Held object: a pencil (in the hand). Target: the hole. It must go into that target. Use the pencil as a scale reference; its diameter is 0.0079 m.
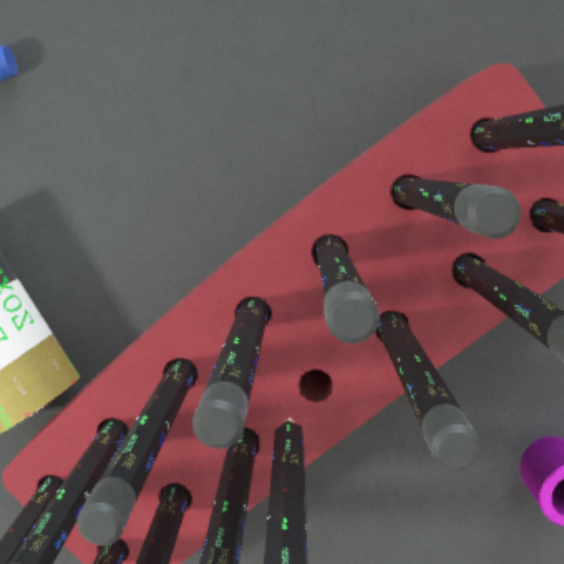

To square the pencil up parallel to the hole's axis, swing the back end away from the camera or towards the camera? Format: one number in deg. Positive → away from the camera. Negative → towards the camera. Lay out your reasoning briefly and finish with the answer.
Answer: Leading end at (289, 419)
50 mm back along its center line: (288, 477)
If it were straight, that would be at (286, 486)
The difference has a component of 8.8 px towards the camera
At about 4.24 px/mm, that's 8.8 / 4.24 = 2.1 mm
Its back end leans asin(2.1 / 50) = 2° that way, so its leading end points away from the camera
=> 2
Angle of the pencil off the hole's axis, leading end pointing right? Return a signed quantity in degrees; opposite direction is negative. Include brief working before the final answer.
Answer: Leading end at (289, 419)
50 mm back along its center line: (288, 477)
If it were straight, that would be at (286, 486)
The difference has a component of 1.7 px right
At about 4.58 px/mm, that's 1.7 / 4.58 = 0.4 mm
Its back end leans asin(0.4 / 50) = 0° that way
=> 0
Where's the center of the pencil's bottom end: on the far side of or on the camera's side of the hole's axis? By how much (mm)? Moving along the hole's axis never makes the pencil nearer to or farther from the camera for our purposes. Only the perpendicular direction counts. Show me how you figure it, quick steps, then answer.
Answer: Leading end at (289, 419), hole at (315, 386)
Gap along the axis ≈ 1.9 mm
Pushed straight in, it lands at (289, 417)
Its miss has a component of 31.0 px away from the camera
Scale that way ≈ 3.47 px/mm
Offset = 31.0 / 3.47 = 8.9 mm
=> 8.9 mm to the far side
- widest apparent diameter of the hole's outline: 34 px
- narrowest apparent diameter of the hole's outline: 33 px
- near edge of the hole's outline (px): (315, 369)
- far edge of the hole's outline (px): (315, 402)
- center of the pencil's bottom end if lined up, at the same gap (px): (315, 387)
